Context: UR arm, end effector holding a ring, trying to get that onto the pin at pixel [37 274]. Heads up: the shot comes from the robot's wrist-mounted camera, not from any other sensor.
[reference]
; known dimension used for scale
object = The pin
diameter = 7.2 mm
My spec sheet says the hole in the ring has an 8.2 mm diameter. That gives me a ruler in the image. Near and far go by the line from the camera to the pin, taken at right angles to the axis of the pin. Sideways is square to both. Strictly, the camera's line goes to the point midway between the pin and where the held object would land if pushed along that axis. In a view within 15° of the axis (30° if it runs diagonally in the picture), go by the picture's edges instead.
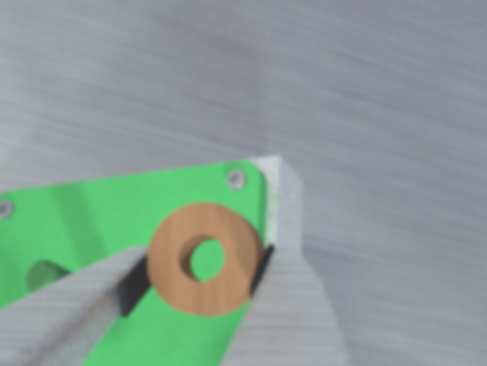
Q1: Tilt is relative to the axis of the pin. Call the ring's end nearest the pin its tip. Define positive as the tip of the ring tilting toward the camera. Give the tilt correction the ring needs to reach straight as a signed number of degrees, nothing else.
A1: 13
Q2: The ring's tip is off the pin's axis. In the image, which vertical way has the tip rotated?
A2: Up
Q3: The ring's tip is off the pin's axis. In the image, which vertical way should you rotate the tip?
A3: Down
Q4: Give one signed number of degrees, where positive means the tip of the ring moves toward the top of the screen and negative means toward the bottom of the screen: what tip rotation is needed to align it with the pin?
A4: -7
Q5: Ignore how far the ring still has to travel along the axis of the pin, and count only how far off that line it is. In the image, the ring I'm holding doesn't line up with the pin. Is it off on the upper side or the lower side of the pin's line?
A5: upper
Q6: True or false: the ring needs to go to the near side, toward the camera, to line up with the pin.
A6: False
